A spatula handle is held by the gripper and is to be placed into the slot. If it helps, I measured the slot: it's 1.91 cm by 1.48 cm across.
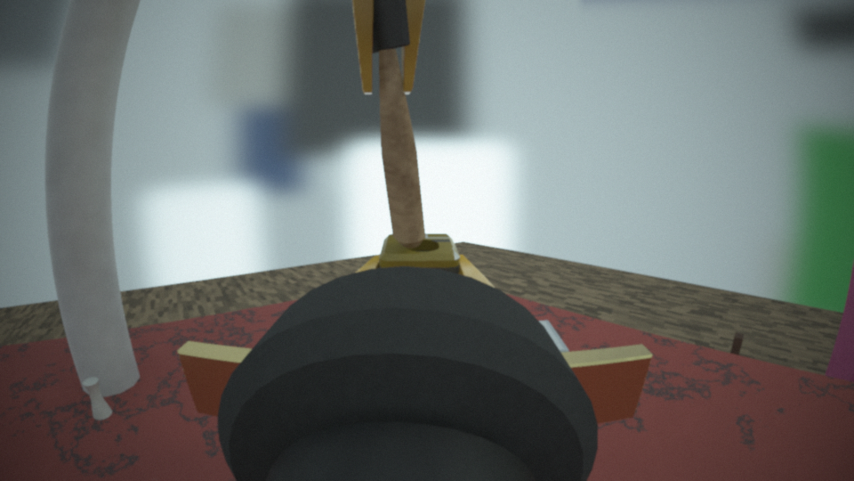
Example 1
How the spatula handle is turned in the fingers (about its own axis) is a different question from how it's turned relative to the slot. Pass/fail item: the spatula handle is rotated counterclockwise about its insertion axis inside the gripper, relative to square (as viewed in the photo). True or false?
True
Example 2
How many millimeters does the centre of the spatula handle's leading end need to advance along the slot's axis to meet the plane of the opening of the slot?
1.6 mm
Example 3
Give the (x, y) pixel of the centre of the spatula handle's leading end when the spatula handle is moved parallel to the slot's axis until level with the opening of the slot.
(409, 246)
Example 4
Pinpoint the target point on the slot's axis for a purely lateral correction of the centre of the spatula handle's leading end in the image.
(422, 241)
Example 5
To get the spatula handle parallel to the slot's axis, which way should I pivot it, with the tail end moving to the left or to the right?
right
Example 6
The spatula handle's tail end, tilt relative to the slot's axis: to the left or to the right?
left
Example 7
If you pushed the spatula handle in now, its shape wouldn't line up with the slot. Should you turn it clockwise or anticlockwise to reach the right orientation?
Turn it clockwise.
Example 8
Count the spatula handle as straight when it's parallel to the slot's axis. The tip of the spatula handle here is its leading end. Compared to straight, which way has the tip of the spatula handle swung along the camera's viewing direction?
Away from the camera
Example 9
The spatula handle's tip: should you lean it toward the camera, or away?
toward
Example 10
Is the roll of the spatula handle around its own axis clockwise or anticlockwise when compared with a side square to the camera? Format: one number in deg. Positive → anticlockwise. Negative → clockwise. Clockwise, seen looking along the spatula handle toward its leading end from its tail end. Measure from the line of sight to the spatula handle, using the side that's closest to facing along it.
27
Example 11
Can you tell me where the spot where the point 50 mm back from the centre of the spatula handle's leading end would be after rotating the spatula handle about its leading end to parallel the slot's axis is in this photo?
(409, 126)
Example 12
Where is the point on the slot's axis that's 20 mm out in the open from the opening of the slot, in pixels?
(422, 200)
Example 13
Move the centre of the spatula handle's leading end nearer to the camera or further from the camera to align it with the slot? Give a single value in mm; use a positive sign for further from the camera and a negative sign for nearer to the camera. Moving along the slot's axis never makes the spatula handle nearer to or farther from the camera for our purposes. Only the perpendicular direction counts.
2.1
